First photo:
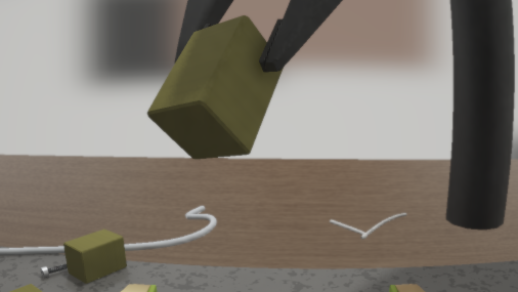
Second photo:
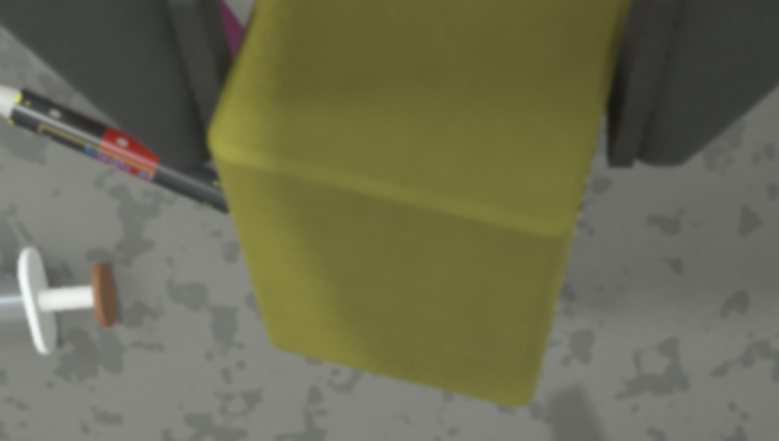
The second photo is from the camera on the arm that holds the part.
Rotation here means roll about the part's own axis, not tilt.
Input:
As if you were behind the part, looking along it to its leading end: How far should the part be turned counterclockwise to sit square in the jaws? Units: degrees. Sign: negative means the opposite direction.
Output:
+15

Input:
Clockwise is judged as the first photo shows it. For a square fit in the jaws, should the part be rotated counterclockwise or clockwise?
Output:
Clockwise

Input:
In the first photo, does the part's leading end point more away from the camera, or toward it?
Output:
Toward
